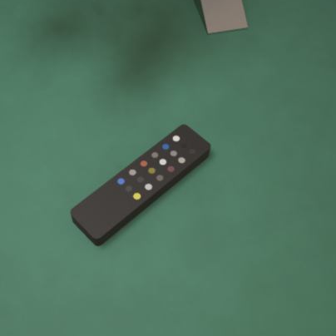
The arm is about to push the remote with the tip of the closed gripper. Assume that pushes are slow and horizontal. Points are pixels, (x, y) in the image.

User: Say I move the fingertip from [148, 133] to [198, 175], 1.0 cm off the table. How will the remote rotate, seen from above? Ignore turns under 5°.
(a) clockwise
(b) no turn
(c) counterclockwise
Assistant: a
